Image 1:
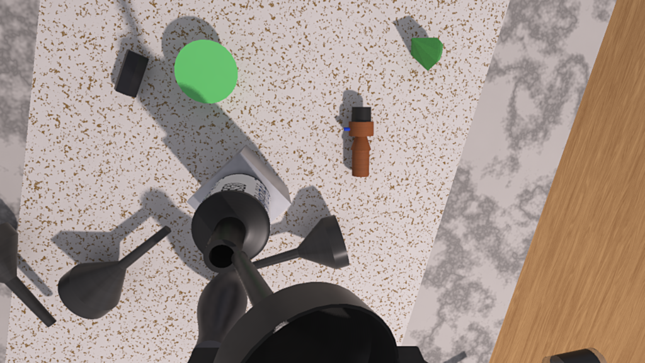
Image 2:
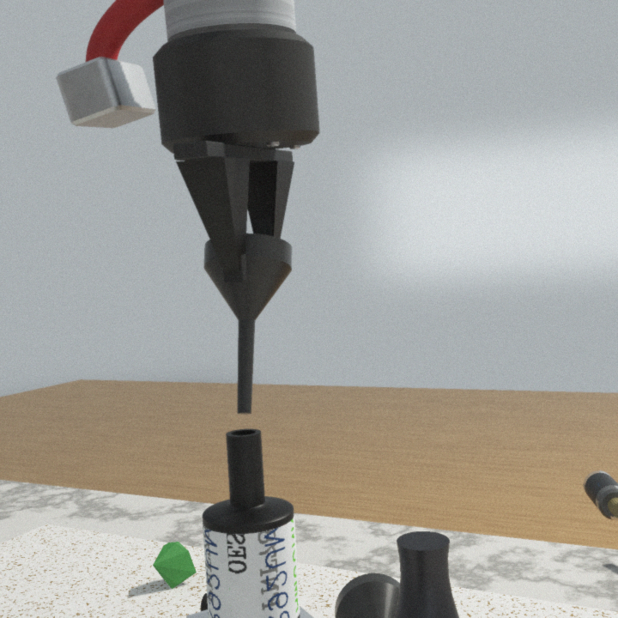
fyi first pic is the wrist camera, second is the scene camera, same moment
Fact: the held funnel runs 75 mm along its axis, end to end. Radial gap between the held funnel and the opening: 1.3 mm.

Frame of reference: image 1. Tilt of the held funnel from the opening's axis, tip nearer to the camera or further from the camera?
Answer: further
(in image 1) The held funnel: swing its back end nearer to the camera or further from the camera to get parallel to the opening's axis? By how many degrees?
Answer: further, 6.0 deg
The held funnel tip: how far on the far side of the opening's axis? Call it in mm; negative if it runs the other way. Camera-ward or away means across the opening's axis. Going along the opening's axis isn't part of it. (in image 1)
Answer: -4.0
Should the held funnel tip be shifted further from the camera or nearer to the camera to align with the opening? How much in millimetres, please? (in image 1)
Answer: further, 4.0 mm
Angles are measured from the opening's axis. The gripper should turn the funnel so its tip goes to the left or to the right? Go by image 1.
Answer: So the tip goes to the right.
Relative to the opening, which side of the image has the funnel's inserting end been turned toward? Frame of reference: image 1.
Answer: Left
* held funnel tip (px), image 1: [239, 257]
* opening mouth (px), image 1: [221, 256]
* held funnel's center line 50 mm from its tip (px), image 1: [279, 328]
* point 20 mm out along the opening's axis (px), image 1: [213, 280]
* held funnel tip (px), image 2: [244, 413]
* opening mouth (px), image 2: [243, 432]
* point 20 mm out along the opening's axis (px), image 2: [240, 385]
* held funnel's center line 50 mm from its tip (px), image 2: [247, 301]
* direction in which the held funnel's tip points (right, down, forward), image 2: [-0.01, 0.97, -0.24]
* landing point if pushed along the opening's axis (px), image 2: [245, 428]
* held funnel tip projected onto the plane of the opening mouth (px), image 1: [240, 251]
